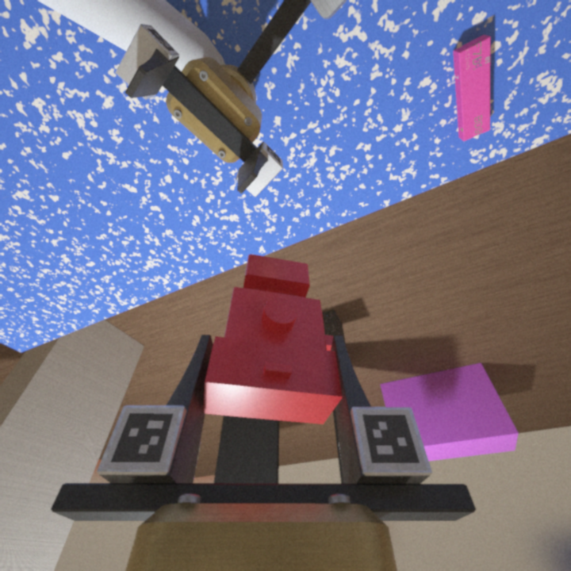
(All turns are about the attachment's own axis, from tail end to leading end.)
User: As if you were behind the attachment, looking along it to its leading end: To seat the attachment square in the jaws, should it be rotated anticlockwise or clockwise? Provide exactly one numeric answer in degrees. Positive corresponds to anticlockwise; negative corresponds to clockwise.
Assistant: 11
